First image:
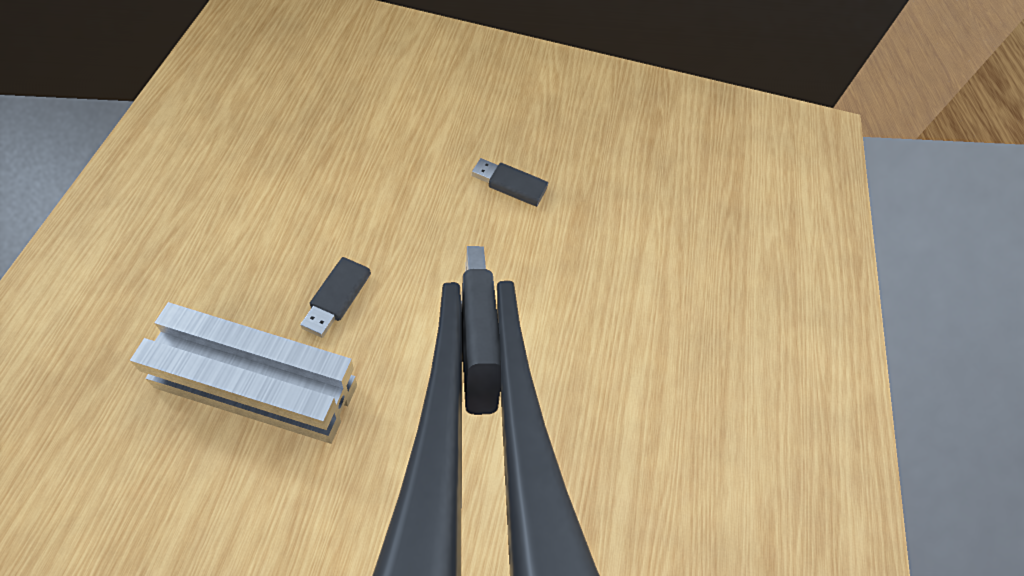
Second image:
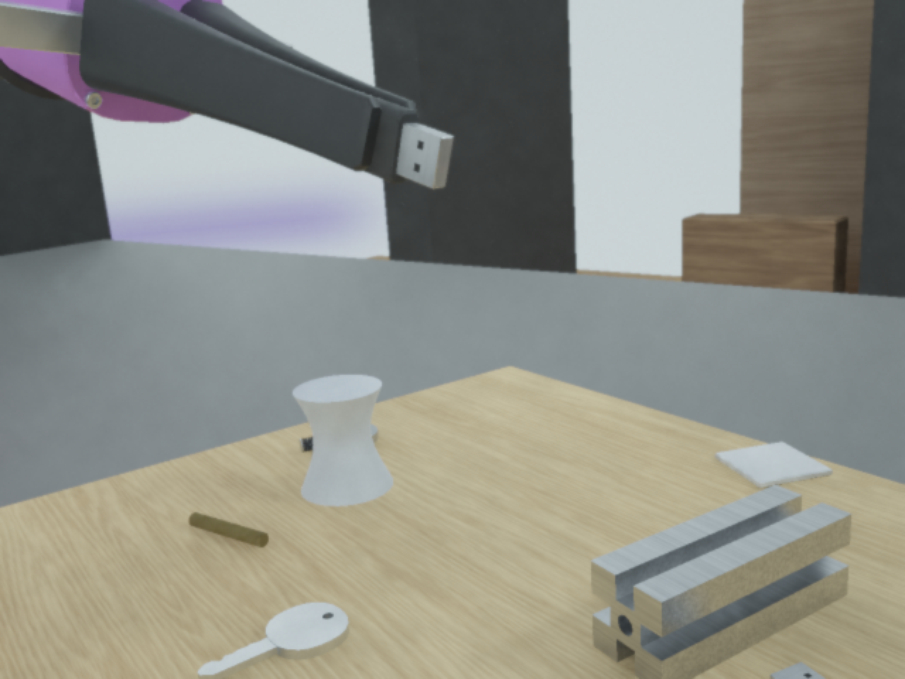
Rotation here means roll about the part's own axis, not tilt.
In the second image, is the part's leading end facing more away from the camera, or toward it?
toward
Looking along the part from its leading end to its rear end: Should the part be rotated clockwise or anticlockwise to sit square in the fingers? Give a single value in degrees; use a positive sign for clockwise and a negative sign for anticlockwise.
4.9
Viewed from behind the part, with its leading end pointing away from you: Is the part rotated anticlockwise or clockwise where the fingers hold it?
clockwise
